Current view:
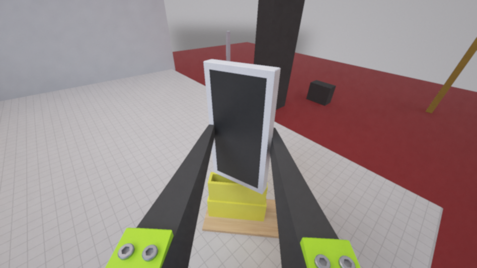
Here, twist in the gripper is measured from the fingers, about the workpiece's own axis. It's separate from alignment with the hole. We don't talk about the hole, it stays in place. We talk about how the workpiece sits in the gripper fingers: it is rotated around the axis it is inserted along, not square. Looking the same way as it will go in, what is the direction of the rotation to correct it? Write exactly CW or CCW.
CCW
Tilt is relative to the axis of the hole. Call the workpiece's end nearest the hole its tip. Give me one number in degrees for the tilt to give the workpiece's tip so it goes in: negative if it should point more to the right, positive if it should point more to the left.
+2°
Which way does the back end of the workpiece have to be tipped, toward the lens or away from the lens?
Toward the lens
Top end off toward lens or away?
away
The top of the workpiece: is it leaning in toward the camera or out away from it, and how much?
Out away from the camera, 3 degrees
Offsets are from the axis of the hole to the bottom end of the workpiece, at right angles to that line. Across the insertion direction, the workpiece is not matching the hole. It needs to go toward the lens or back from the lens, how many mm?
Back from the lens, 7.5 mm.
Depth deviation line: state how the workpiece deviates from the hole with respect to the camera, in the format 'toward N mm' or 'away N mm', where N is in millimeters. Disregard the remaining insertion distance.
toward 7.5 mm
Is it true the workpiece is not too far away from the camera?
Yes
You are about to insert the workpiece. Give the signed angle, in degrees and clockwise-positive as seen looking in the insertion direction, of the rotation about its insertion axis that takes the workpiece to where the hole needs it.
-26°
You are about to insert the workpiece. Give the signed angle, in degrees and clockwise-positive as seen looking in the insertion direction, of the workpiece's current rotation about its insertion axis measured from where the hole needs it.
+26°
